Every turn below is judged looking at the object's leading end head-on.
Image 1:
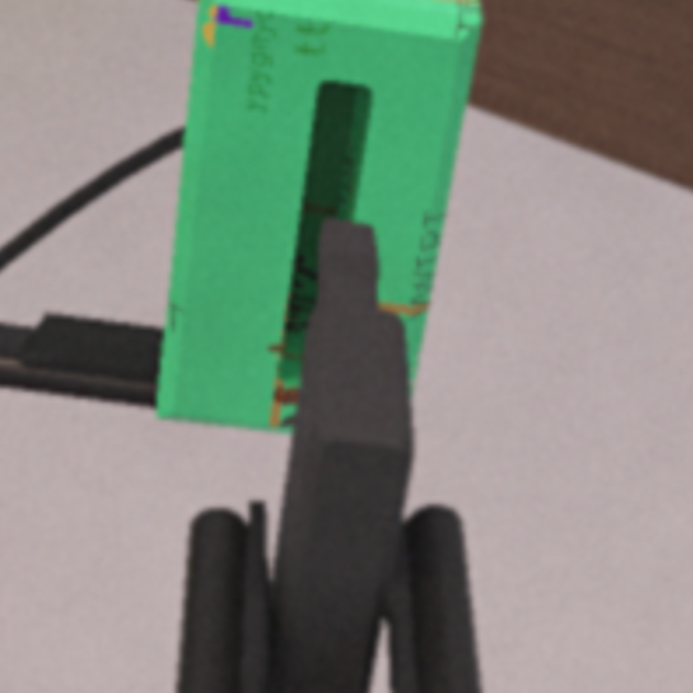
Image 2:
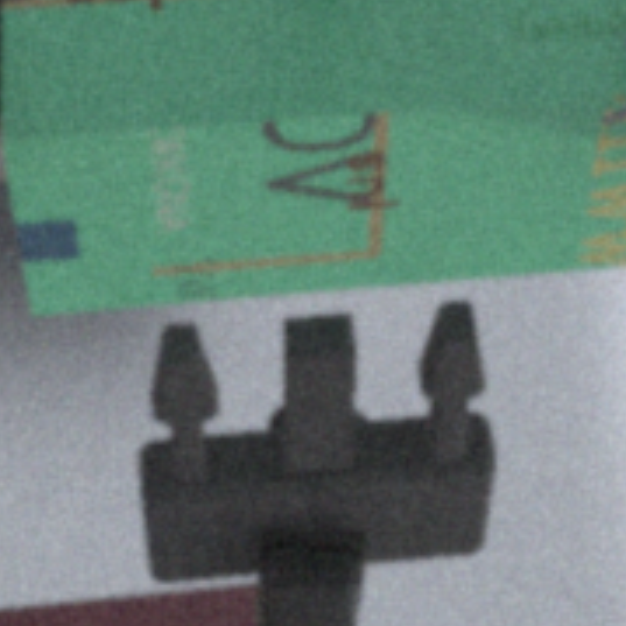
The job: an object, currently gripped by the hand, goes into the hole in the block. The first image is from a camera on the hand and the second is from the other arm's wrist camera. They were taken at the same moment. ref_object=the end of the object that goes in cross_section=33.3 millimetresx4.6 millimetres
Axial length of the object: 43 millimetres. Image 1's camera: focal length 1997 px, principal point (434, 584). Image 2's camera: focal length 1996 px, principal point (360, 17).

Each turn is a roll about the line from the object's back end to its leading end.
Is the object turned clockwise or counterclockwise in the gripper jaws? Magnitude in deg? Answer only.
Counterclockwise, 9 deg
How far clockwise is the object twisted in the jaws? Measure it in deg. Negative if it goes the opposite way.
-9
